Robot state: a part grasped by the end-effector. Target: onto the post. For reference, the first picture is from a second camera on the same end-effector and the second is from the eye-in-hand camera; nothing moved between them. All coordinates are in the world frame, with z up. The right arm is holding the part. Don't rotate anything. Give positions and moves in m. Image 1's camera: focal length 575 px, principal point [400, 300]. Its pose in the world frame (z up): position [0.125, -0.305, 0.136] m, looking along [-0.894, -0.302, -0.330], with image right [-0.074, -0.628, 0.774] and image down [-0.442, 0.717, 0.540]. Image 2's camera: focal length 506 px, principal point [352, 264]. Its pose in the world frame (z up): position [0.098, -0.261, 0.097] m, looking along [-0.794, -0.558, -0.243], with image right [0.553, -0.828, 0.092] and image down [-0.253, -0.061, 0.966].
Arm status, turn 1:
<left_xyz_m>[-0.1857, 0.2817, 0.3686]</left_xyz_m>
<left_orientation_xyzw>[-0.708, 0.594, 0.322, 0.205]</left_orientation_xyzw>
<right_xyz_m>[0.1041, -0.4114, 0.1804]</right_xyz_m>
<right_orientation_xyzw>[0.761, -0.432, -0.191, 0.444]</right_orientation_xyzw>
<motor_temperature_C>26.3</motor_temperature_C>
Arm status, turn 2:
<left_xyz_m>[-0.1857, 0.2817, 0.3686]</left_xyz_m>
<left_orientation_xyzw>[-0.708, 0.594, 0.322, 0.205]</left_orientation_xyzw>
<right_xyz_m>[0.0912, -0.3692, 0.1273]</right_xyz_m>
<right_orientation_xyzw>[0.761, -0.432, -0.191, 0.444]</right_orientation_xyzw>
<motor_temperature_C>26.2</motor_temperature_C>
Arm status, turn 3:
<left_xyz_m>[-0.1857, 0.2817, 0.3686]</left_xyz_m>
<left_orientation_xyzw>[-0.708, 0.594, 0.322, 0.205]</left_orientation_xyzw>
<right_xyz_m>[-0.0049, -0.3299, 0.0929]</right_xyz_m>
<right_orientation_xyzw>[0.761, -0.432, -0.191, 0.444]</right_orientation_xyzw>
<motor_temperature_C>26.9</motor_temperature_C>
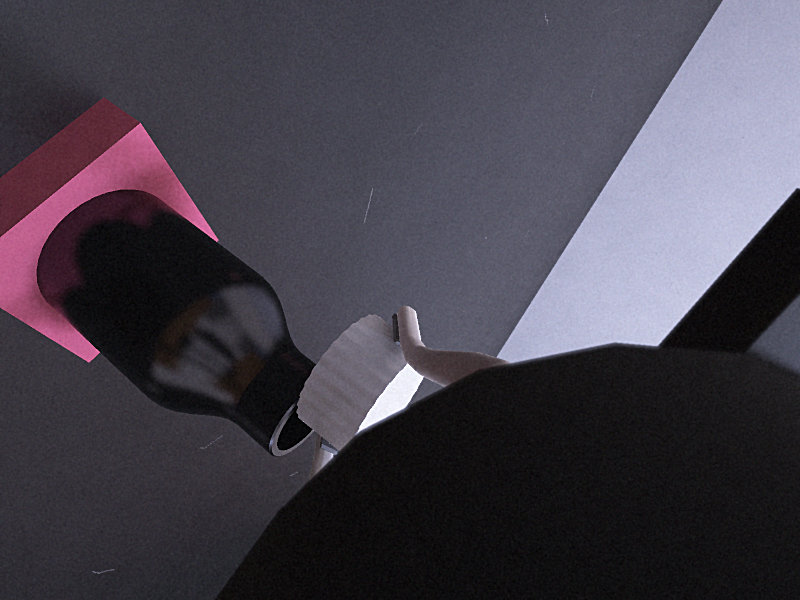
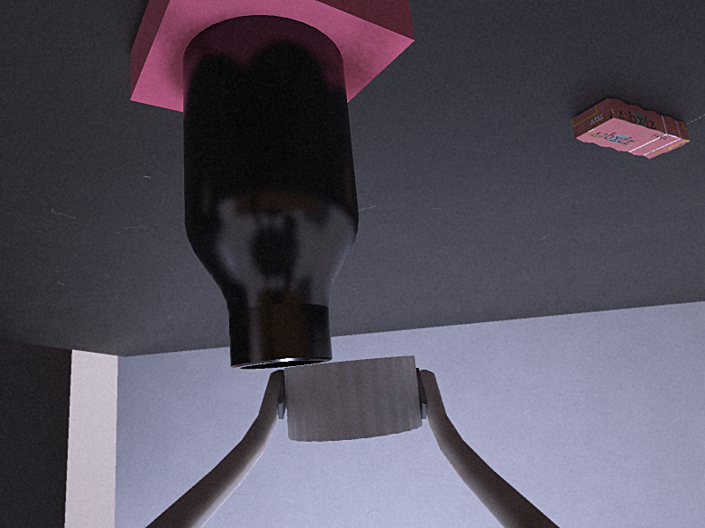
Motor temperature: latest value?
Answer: 26.9 C
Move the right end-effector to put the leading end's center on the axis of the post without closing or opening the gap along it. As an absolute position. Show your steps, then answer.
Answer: Now at [-0.0049, -0.3299, 0.0929]
Move by [-0.0068, 0.0133, 0.0000]
x: -0.0049 - 0.0068 = -0.0117
y: -0.3299 + 0.0133 = -0.3166
z: 0.0929 + 0.0000 = 0.0929
Answer: [-0.0117, -0.3166, 0.0929]
